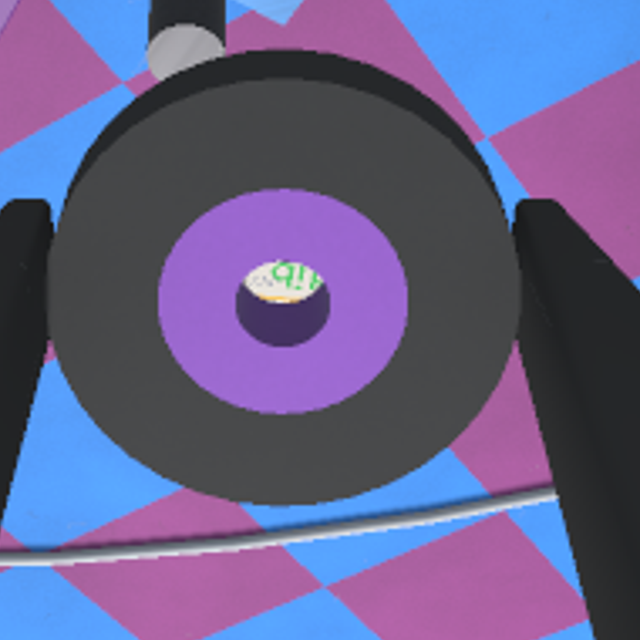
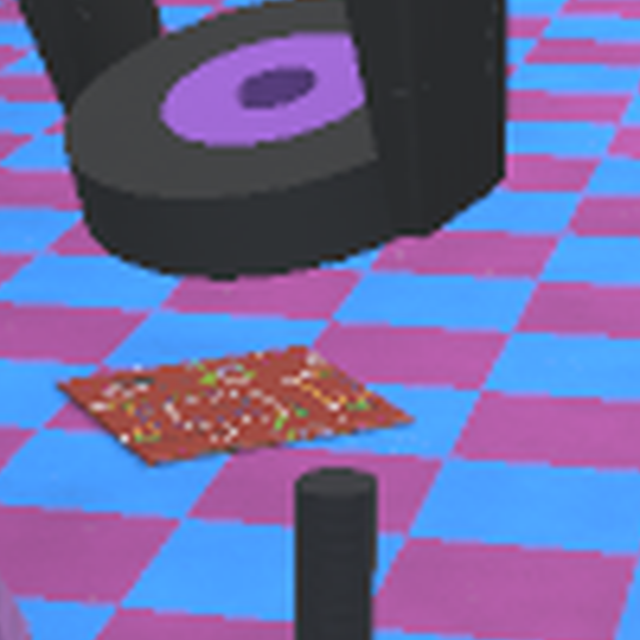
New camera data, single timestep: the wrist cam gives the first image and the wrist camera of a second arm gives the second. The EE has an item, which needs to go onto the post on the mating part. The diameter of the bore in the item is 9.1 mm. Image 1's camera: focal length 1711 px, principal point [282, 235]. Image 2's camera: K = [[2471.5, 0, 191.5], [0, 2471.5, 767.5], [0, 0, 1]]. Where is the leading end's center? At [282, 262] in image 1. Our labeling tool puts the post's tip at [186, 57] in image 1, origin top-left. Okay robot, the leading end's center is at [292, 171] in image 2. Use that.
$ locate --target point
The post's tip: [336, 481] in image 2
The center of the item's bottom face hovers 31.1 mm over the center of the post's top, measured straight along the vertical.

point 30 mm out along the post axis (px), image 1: [182, 232]
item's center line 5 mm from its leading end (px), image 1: [282, 283]
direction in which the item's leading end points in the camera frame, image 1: [0.00, -0.41, 0.91]
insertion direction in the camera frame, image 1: [-0.03, -0.65, 0.76]
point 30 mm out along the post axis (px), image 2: [337, 204]
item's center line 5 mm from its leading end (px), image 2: [283, 128]
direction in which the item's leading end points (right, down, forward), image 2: [0.22, 0.75, 0.63]
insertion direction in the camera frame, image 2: [0.02, 0.89, 0.46]
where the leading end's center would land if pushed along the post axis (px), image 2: [293, 451]
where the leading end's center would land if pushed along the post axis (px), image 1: [274, 79]
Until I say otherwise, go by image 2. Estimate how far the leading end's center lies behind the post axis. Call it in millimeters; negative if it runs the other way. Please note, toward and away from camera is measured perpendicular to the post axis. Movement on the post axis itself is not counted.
9
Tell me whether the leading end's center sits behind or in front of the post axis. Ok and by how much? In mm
9 mm behind
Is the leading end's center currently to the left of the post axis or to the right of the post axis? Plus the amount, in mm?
5 mm left
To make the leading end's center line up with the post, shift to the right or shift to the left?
right
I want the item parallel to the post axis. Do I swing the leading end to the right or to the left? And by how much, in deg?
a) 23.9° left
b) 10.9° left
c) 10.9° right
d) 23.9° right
b
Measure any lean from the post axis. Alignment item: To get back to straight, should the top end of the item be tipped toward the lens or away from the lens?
The top end should be tipped 13.1° away from the lens.
